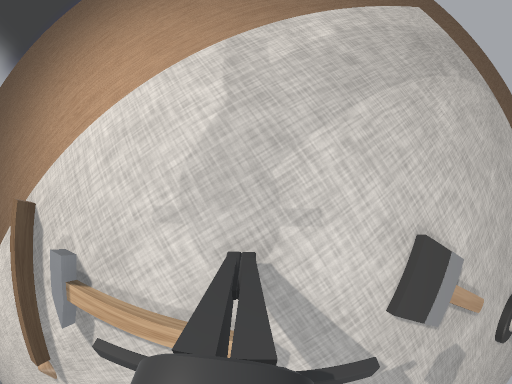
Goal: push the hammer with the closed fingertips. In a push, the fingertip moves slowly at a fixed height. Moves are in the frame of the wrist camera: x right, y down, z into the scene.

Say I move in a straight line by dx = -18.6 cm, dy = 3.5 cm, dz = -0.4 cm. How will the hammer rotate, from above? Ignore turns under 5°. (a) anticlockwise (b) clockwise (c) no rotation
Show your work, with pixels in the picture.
The push goes from [241, 256] to [57, 270].
In the picture, it goes mostly left.
The center of mass is at [71, 288].
The push's line passes above the center of mass.
Pushing left, above the center of mass, turns it counterclockwise.
Answer: a
